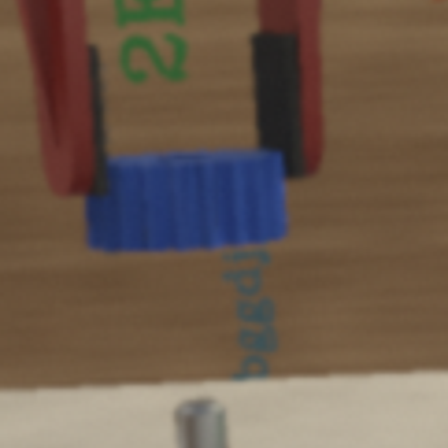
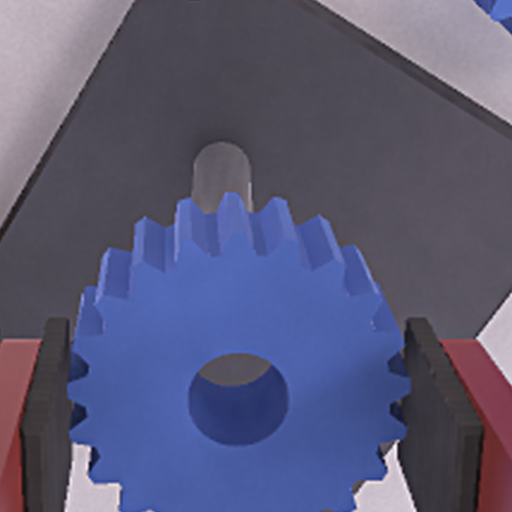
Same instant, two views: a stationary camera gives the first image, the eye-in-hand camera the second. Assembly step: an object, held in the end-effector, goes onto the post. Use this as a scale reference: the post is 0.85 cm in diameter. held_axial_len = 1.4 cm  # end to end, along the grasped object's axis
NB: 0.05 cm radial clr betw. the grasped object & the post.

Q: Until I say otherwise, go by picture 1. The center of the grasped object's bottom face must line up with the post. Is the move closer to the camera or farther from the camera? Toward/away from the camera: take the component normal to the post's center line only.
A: Closer
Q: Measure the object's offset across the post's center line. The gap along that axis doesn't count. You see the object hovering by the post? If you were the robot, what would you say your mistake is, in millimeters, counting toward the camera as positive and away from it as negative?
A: -1.4 mm
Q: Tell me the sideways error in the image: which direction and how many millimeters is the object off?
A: Right, 0.6 mm
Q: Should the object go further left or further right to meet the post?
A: left
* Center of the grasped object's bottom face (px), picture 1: [188, 241]
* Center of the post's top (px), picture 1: [198, 402]
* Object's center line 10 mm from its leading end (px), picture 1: [184, 181]
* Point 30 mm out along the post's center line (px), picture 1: [183, 224]
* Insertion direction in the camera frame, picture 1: [0.05, 0.98, 0.21]
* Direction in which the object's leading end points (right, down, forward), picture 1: [0.04, 0.99, 0.15]
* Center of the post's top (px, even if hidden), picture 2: [221, 260]
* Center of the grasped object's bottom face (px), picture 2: [231, 343]
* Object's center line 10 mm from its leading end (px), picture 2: [236, 383]
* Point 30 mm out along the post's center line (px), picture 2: [220, 366]
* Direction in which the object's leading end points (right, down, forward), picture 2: [0.00, -0.33, 0.95]
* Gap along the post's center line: 2.70 cm
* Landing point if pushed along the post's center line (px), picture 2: [230, 251]
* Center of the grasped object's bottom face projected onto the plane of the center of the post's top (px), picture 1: [202, 400]
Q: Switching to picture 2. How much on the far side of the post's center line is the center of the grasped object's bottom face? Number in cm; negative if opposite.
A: -0.11
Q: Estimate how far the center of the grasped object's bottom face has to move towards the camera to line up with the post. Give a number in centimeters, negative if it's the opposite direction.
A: -0.11
